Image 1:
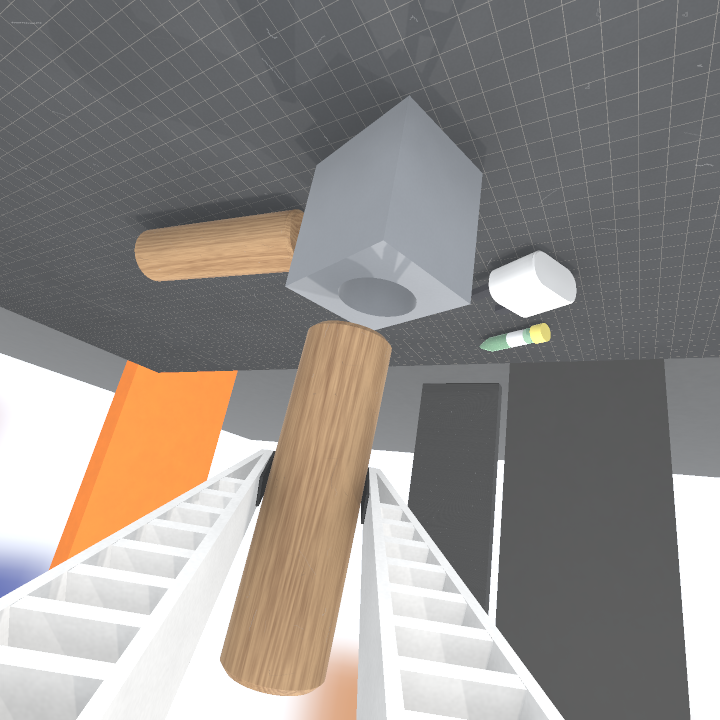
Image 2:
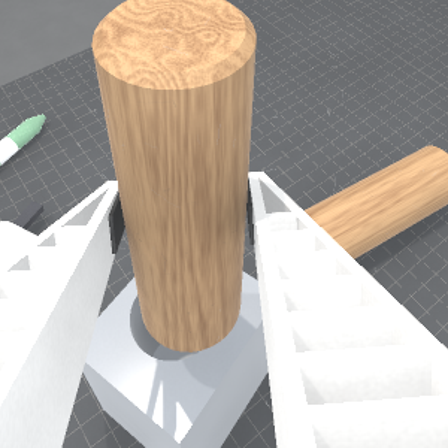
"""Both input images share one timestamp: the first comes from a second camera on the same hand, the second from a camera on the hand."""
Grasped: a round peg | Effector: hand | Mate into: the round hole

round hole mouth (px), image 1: (377, 298)
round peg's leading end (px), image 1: (350, 336)
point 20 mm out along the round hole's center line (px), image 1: (368, 346)
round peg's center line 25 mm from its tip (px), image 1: (334, 404)
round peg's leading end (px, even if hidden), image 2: (191, 304)
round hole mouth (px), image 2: (175, 313)
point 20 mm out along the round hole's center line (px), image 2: (169, 285)
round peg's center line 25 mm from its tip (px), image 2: (188, 260)
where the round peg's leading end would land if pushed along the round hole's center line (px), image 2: (195, 332)
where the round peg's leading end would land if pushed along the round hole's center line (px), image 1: (360, 287)
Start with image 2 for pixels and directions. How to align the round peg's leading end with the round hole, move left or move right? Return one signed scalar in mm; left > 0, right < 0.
+6
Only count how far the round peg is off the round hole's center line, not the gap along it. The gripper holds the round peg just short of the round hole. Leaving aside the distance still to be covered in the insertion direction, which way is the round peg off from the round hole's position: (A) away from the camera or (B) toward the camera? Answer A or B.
B
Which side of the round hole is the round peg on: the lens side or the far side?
the lens side
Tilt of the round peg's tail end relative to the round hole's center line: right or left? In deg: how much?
3 degrees right
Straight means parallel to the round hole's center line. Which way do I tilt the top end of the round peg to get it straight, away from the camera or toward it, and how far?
Toward the camera, 2 degrees
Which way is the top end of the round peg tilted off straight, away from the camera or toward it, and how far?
Away from the camera, 2 degrees
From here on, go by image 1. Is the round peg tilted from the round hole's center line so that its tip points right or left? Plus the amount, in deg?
2 degrees right
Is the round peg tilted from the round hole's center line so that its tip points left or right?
right
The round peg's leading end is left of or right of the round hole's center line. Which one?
left
